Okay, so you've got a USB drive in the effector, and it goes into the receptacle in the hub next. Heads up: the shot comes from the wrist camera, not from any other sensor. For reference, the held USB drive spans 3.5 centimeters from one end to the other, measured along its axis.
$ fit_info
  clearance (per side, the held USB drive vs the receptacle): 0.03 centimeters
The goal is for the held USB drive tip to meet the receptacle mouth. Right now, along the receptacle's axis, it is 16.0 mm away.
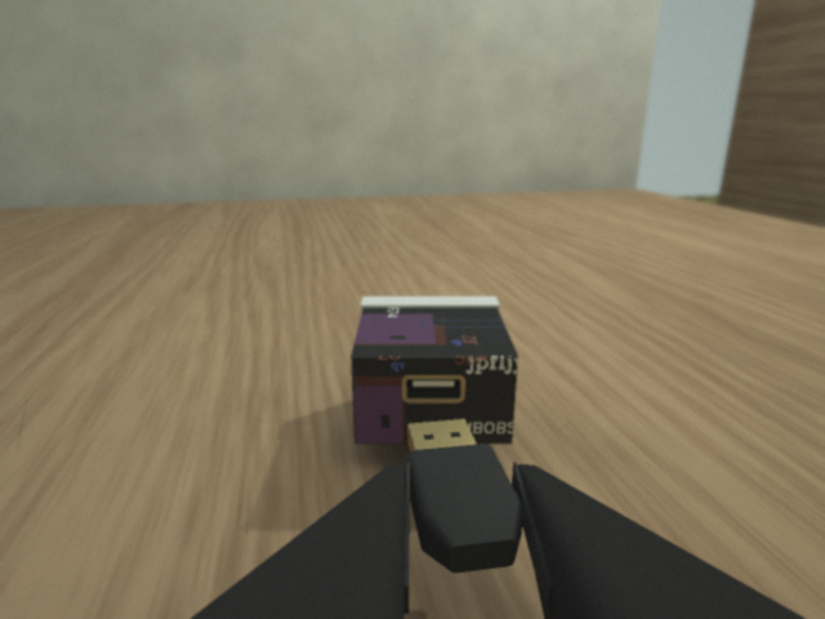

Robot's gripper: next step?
Swing the USB drive's rear end 9° to the left, pivoting on its tip. Shift the USB drive 1.1 mm nearer to the camera. Then slide it straight in.

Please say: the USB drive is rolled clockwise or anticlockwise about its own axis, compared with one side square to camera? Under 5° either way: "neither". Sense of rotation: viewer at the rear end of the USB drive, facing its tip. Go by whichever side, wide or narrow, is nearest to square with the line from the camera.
Clockwise
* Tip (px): x=436, y=430
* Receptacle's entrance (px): x=433, y=388
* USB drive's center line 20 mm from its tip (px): x=459, y=491
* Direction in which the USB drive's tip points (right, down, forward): [-0.16, -0.32, 0.93]
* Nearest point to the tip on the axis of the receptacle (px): x=436, y=425
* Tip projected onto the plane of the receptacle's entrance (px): x=433, y=393
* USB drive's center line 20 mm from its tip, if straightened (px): x=441, y=493
